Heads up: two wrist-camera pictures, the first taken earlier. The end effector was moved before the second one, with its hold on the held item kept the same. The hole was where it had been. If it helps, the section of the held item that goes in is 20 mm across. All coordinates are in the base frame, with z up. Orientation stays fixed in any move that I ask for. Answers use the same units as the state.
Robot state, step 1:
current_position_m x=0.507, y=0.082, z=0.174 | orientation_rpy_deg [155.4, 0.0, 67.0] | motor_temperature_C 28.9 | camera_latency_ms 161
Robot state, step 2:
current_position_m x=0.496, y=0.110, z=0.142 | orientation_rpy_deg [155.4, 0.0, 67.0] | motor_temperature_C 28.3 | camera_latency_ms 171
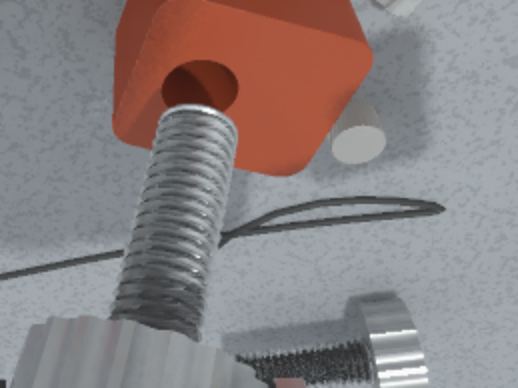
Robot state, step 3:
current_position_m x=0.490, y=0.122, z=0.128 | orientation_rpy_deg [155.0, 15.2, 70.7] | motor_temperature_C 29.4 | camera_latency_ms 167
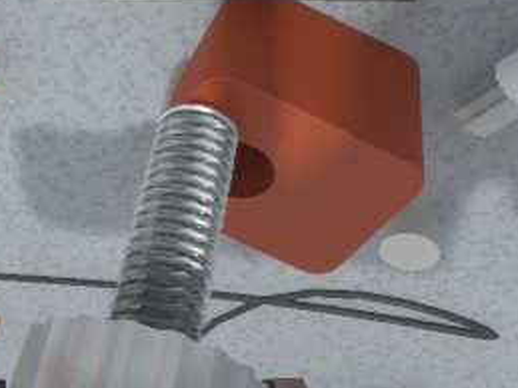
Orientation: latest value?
[155.0, 15.2, 70.7]
